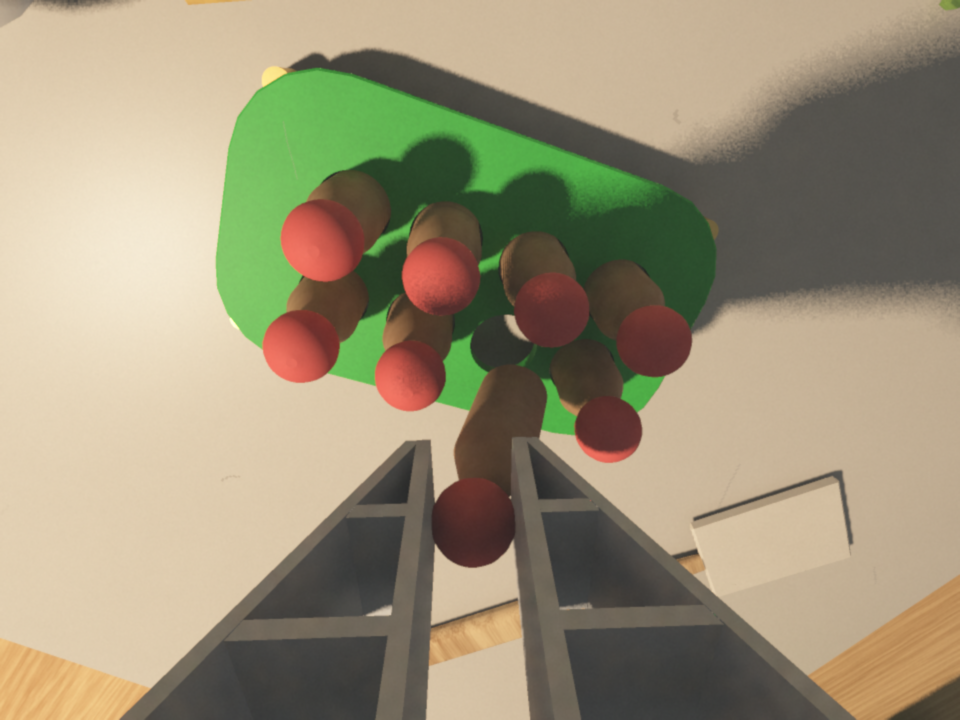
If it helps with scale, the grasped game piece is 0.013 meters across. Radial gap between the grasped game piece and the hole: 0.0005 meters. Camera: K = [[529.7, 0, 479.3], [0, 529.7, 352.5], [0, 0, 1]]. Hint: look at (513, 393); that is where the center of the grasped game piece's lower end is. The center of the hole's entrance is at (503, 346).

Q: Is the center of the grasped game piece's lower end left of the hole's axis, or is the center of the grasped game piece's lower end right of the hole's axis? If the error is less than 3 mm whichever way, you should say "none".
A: none

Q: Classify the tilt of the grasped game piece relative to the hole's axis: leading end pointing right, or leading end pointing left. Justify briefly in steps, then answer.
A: Leading end at (513, 393)
30 mm back along its center line: (480, 499)
If it were straight, that would be at (531, 501)
The difference has a component of 50.8 px left
At about 7.02 px/mm, that's 50.8 / 7.02 = 7.2 mm
Its tail end leans asin(7.2 / 30) = 14° that way, so its leading end points right
Answer: Right

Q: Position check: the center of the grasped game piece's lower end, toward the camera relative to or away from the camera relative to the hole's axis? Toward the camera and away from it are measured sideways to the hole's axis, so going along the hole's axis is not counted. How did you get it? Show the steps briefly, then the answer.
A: Leading end at (513, 393), hole at (503, 346)
Gap along the axis ≈ 11.9 mm
Pushed straight in, it lands at (509, 364)
Its miss has a component of 19.2 px away from the camera
Scale that way ≈ 4.23 px/mm
Offset = 19.2 / 4.23 = 4.5 mm
Answer: Away
